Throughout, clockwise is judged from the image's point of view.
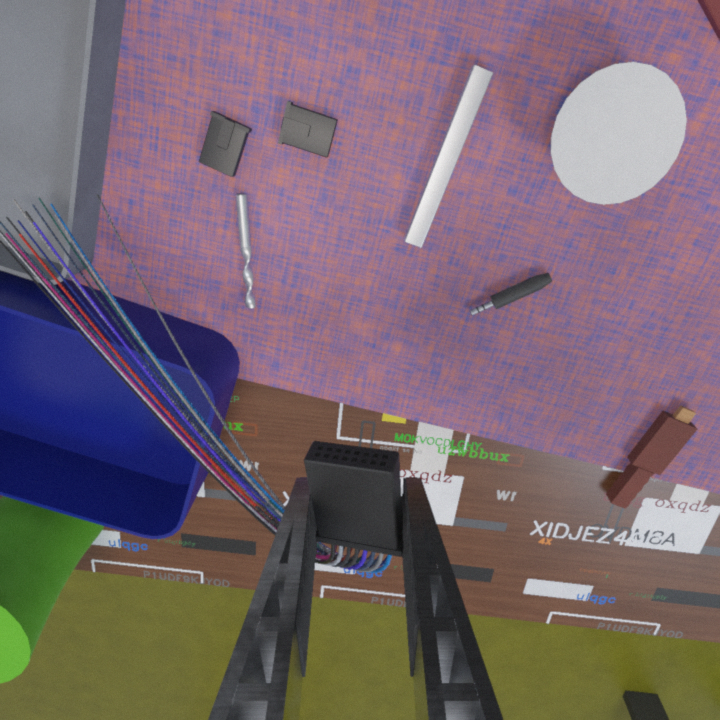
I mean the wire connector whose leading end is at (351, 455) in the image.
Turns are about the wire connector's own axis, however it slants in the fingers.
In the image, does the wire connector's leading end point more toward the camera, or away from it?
Toward
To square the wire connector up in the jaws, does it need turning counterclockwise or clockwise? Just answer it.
Counterclockwise
